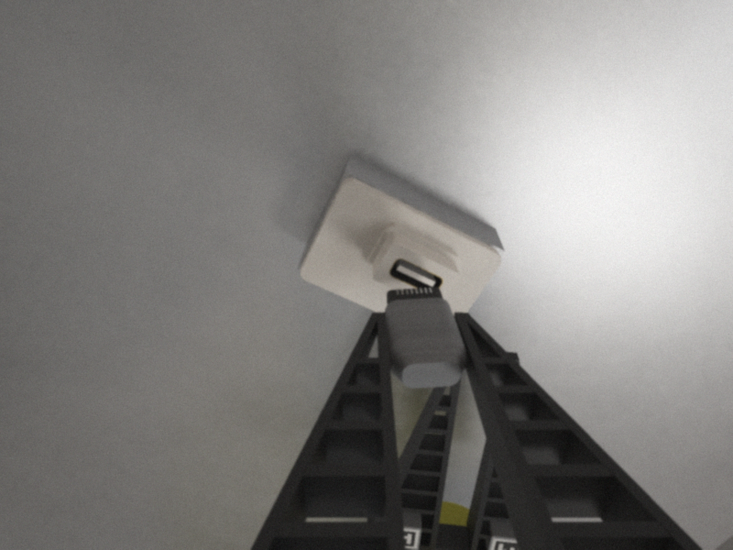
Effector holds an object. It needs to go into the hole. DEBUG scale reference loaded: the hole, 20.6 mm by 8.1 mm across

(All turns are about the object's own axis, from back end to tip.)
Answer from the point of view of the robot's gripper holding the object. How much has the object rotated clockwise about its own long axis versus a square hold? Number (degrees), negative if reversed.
-3
